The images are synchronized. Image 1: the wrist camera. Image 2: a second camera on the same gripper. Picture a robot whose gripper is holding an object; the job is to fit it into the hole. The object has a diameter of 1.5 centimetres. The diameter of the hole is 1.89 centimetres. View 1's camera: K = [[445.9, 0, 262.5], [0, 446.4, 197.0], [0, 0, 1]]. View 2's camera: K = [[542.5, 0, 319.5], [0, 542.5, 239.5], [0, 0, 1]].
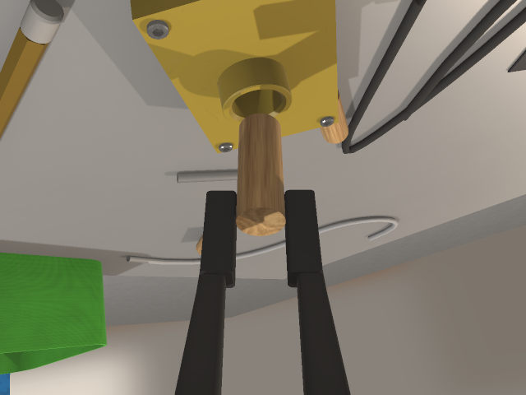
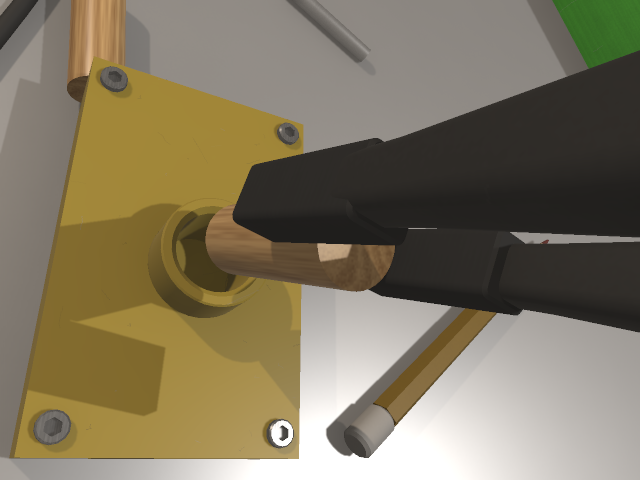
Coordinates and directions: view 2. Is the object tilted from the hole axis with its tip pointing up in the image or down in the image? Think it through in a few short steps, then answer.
Tip at (238, 239)
10 mm back along its center line: (261, 239)
If it were straight, that would be at (257, 222)
The difference has a component of 15.0 px down in the image
At about 4.65 px/mm, that's 15.0 / 4.65 = 3.2 mm
Its back end leans asin(3.2 / 10) = 19° that way, so its tip points up in the image
Answer: up

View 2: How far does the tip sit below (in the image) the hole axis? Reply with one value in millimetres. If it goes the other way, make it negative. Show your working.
Tip at (238, 239), hole at (219, 250)
Gap along the axis ≈ 9.6 mm
Pushed straight in, it lands at (222, 253)
Its miss has a component of 2.4 px down in the image
Scale that way ≈ 4.12 px/mm
Offset = 2.4 / 4.12 = 0.6 mm
Answer: 0.6
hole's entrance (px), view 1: (257, 106)
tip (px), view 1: (259, 129)
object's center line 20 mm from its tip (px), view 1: (260, 171)
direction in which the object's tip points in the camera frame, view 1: [-0.01, -0.78, 0.62]
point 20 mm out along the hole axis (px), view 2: (254, 218)
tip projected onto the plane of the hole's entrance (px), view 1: (255, 106)
